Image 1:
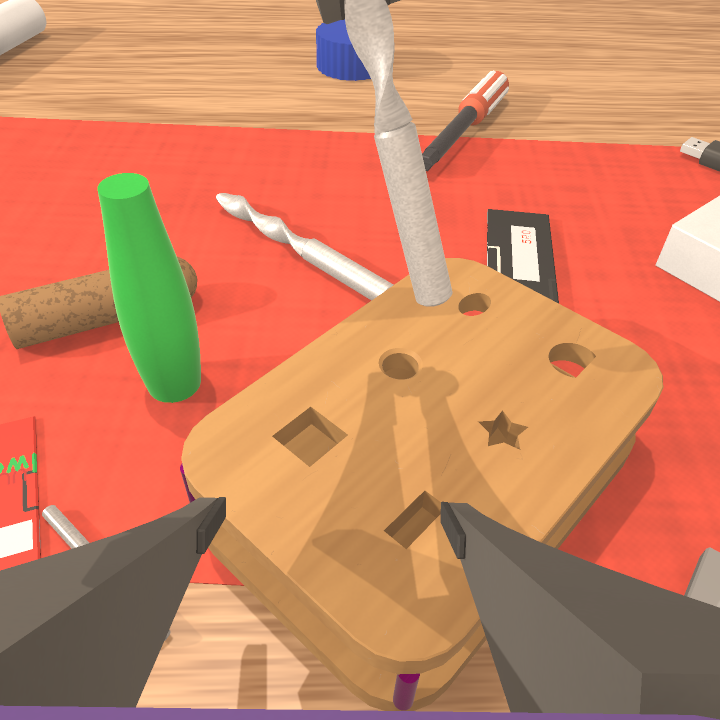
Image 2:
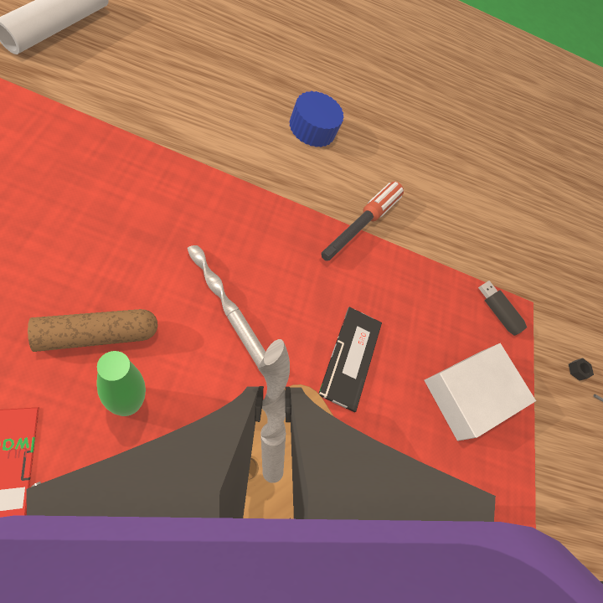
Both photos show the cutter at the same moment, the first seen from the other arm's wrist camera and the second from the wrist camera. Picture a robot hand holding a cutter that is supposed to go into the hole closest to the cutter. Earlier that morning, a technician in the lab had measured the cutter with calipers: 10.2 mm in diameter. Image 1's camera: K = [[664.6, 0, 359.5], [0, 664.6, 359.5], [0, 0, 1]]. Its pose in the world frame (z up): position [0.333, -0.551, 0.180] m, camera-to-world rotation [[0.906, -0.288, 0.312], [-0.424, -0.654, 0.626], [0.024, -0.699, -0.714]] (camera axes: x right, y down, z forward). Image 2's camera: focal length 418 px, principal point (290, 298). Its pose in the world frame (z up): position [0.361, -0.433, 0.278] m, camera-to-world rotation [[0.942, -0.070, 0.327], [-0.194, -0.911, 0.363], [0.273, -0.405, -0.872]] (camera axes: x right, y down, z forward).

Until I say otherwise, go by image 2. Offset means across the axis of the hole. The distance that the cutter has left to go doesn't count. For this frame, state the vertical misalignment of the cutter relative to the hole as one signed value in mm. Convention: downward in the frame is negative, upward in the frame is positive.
-3.3 mm
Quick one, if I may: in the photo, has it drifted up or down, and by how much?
Down, 3.3 mm
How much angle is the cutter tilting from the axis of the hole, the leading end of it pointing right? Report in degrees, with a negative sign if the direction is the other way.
13
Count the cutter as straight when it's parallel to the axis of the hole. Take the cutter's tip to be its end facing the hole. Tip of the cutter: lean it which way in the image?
Left
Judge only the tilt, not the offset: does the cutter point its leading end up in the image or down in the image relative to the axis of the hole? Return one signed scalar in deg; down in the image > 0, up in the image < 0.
16
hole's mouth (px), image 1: (400, 363)
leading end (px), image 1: (434, 298)
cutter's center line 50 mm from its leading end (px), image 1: (391, 116)
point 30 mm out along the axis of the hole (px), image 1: (408, 287)
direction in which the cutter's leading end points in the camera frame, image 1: [0.26, 0.81, 0.52]
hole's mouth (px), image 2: (249, 468)
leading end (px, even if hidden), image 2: (273, 472)
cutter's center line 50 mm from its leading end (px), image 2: (273, 430)
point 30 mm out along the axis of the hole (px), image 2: (260, 465)
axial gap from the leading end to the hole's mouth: 27.3 mm
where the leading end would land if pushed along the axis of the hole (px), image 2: (261, 474)
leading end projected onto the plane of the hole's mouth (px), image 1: (425, 367)
